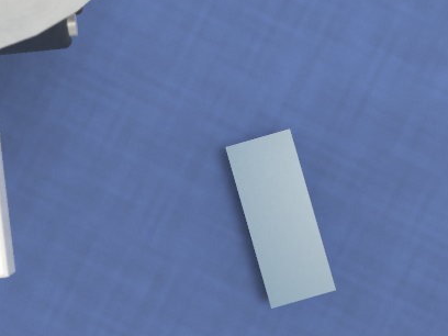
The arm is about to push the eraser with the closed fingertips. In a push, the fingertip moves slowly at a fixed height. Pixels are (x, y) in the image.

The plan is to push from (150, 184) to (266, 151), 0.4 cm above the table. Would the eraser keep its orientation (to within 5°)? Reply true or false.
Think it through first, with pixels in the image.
In the image, it goes mostly right.
The center of mass is at (279, 217).
The push's line passes above the center of mass.
Pushing right, above the center of mass, turns it clockwise.
Answer: false
